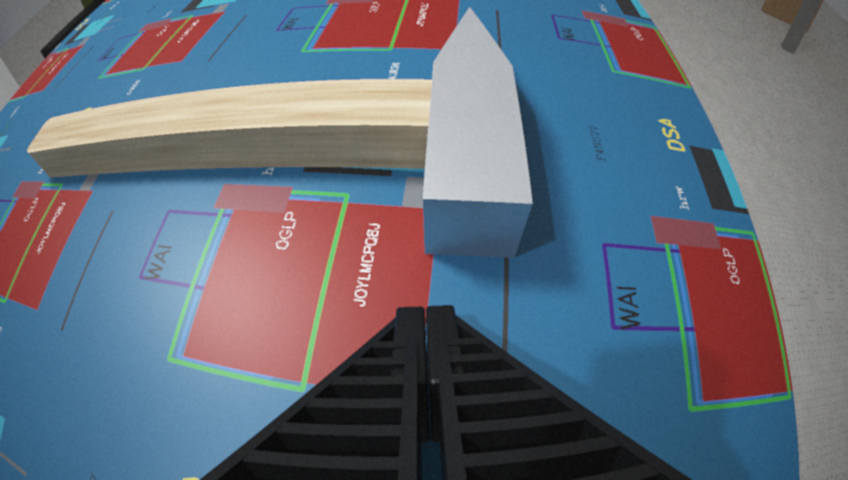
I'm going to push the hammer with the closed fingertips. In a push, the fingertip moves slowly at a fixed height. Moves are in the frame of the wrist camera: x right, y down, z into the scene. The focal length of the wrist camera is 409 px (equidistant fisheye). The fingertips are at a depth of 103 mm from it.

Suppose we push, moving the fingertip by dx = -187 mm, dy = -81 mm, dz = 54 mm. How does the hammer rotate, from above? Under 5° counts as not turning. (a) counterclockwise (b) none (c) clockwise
c
